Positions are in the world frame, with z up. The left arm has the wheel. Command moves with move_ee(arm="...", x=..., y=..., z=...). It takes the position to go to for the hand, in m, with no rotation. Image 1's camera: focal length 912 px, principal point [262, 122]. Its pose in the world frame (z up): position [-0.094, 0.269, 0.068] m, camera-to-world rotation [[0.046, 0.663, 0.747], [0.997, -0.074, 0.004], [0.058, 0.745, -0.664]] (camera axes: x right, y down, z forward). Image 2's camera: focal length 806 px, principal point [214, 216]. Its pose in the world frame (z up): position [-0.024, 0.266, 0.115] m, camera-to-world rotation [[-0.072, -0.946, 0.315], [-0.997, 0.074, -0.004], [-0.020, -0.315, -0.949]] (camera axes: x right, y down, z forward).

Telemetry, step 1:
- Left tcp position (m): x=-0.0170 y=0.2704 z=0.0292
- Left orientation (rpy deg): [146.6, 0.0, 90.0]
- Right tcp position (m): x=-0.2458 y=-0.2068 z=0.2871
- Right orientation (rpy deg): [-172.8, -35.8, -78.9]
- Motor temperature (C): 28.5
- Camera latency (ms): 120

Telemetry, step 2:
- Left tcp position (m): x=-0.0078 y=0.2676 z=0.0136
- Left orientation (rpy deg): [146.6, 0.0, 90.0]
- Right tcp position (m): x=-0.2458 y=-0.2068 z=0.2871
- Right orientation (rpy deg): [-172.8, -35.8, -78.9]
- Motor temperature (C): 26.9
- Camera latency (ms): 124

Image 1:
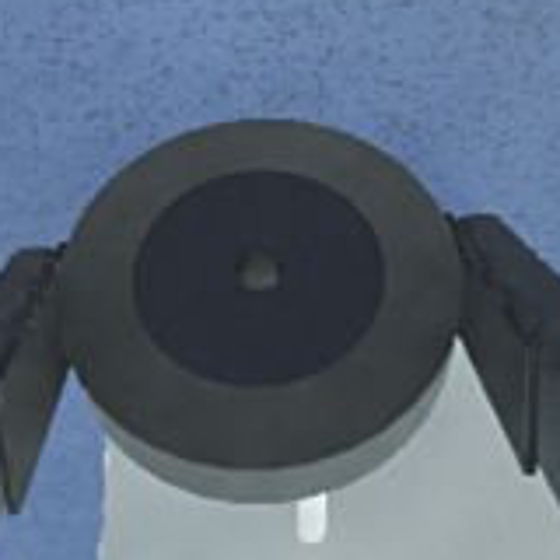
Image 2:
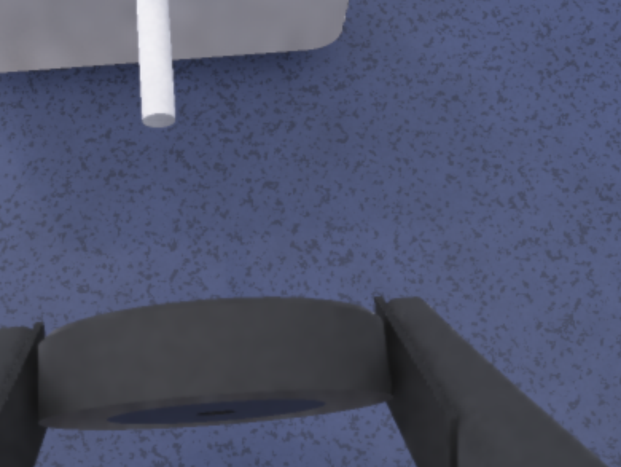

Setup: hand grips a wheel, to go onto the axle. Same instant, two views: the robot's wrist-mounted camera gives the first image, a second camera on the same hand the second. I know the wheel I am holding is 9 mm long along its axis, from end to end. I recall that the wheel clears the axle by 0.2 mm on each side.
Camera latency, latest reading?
124 ms
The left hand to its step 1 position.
move_ee(arm="left", x=-0.0170, y=0.2704, z=0.0292)
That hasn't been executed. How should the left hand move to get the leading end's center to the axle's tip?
move_ee(arm="left", x=0.0200, y=0.2723, z=0.0160)
